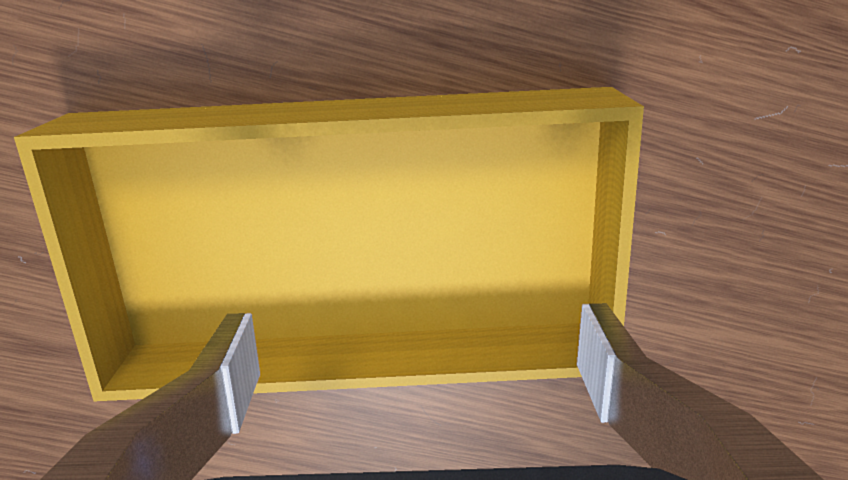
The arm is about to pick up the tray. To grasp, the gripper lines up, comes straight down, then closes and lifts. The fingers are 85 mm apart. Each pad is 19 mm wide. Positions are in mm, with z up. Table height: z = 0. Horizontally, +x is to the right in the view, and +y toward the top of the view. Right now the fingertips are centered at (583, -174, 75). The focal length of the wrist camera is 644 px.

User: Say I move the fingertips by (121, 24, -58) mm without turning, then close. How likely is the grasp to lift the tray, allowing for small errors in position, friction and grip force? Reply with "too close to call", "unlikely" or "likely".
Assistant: unlikely

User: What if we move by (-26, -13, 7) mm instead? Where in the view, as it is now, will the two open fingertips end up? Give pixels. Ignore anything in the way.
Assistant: (154, 403) and (481, 393)

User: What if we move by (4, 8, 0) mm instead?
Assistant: (268, 315) and (597, 306)
